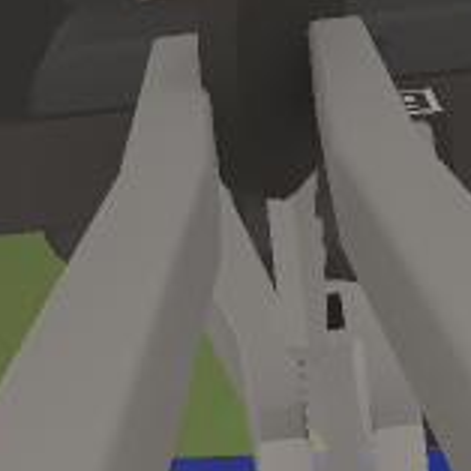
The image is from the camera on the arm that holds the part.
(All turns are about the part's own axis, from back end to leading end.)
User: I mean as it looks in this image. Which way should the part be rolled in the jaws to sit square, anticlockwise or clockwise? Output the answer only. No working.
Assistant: Anticlockwise

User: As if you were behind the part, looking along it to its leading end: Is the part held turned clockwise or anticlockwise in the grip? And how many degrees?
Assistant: 26° clockwise

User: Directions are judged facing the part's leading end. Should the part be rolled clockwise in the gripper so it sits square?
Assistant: Yes

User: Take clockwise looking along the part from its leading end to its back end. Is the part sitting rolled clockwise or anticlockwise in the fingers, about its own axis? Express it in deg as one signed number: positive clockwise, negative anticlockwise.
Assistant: -26
